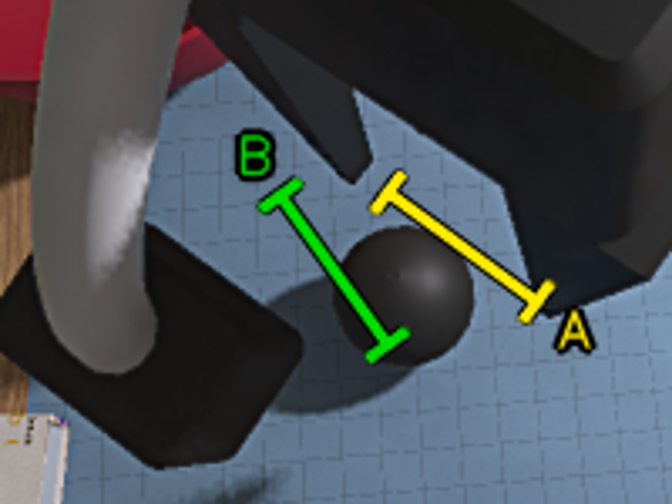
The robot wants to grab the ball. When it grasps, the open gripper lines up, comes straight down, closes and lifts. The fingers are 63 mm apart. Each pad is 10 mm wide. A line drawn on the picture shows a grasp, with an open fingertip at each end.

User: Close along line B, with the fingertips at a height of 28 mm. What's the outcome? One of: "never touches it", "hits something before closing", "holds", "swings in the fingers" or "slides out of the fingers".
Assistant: hits something before closing
